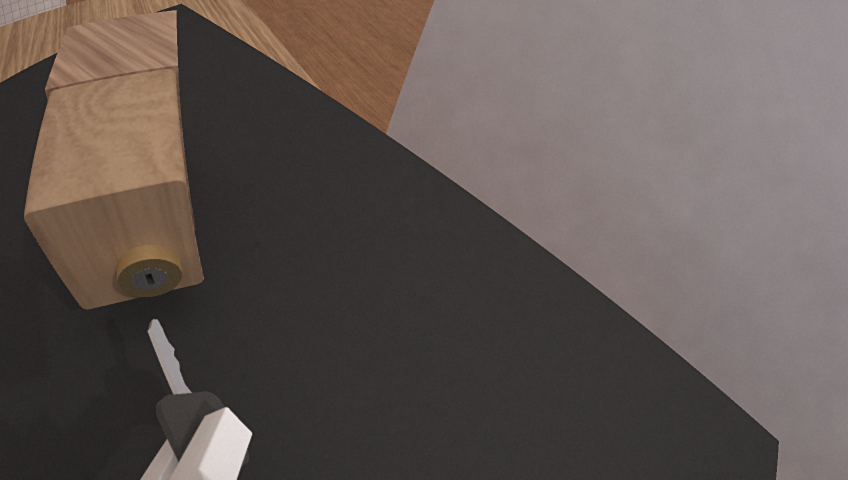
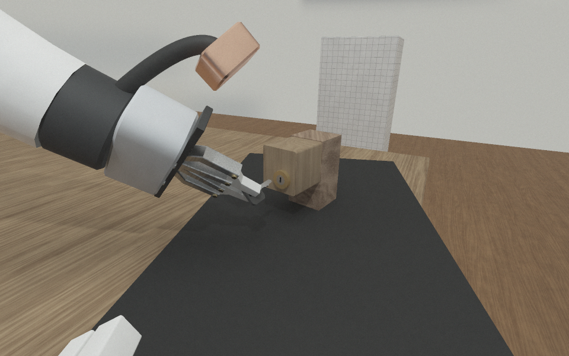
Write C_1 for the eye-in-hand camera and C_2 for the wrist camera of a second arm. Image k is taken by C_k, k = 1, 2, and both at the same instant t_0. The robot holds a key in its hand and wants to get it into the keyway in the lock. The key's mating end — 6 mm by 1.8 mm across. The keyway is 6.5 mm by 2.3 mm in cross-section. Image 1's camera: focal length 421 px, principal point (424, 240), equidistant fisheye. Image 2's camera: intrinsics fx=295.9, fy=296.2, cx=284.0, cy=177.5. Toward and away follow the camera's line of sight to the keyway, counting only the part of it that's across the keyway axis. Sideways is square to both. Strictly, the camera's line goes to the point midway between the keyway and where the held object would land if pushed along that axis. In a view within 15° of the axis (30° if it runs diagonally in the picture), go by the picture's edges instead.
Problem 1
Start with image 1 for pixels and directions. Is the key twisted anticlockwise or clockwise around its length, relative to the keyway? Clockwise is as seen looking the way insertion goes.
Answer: anticlockwise

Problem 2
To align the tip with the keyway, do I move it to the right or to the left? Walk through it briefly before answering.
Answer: Tip at (153, 321), keyway at (150, 279)
Gap along the axis ≈ 16.7 mm
Pushed straight in, it lands at (146, 273)
Its miss has a component of 2.8 px to the left
Scale that way ≈ 3.0 px/mm
Offset = 2.8 / 3.0 = 0.9 mm
Answer: right

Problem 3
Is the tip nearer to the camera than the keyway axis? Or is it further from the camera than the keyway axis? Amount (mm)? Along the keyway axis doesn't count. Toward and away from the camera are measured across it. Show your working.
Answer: Image 1: tip at (153, 321), keyway at (150, 279)
Image 2: tip at (270, 181), keyway at (280, 180)
Let g be the gap along the axis, d the offset away from image 1's camera, and s the offset to the right in image 1
s ≈ -0.9 mm
In image 1 it looks 12.1 mm out along the axis: 0.84 g + 0.54 d = 12.1
In image 2 it looks -3.4 mm across the axis (down is positive): 0.74 d + 0.67 s = -3.4
Solving: g = 16.8 mm, d = -3.8 mm
Answer: nearer, 3.8 mm
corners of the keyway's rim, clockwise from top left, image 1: (144, 274), (151, 273), (155, 283), (149, 285)
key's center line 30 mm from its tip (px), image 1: (193, 414)
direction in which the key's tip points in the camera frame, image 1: [-0.58, -0.74, 0.33]
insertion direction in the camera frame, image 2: [0.61, -0.28, 0.74]
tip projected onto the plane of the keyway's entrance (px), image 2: (280, 176)
